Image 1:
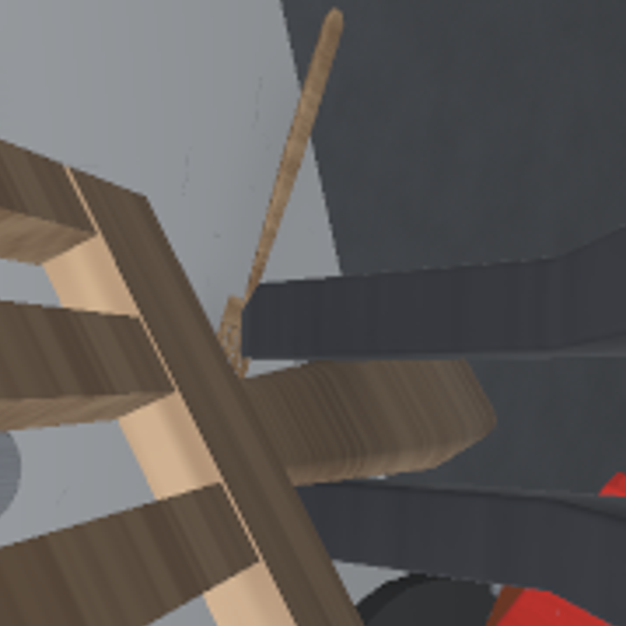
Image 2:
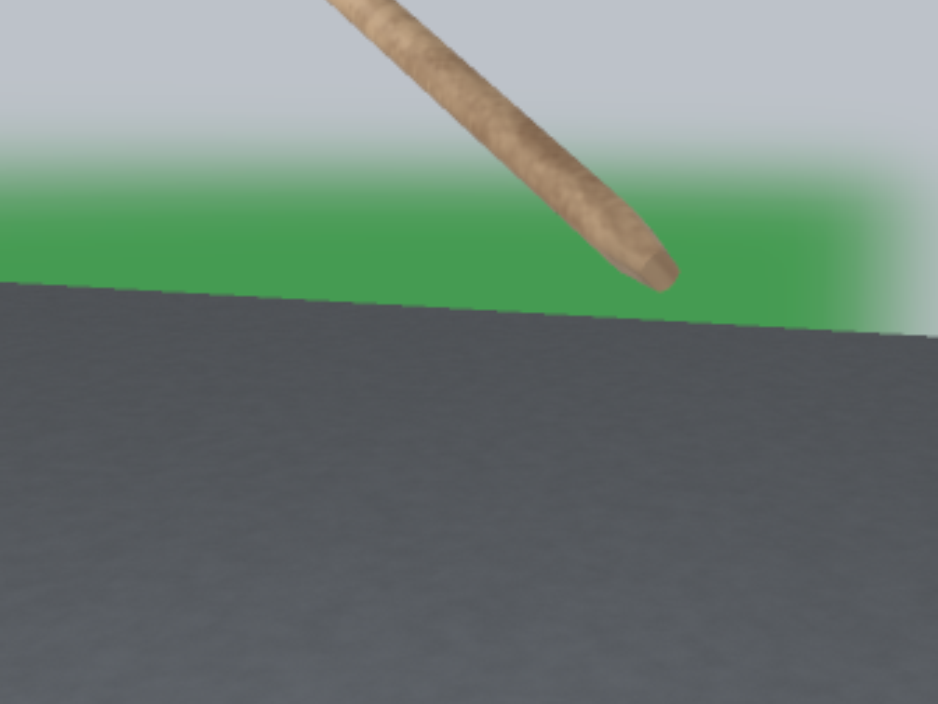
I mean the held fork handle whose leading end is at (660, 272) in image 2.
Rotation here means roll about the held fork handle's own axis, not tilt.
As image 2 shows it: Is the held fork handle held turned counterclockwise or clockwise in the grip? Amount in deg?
27° clockwise
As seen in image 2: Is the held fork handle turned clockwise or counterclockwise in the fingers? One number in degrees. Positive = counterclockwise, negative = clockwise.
-27
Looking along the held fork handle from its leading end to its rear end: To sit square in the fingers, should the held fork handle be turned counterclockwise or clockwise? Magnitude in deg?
27° counterclockwise
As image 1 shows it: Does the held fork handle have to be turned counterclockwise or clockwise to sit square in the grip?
clockwise
